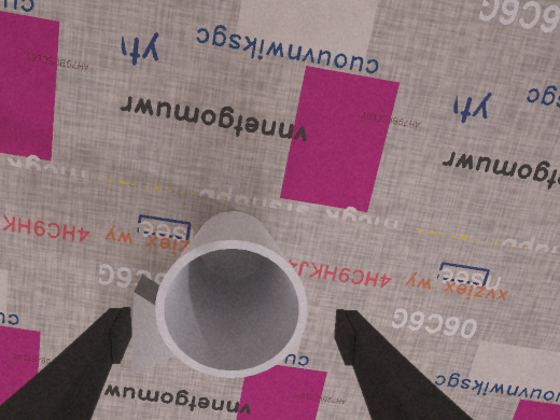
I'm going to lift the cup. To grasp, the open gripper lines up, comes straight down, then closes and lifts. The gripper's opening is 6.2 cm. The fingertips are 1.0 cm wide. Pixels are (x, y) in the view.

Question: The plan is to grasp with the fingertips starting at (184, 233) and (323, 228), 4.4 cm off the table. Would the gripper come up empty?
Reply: Yes
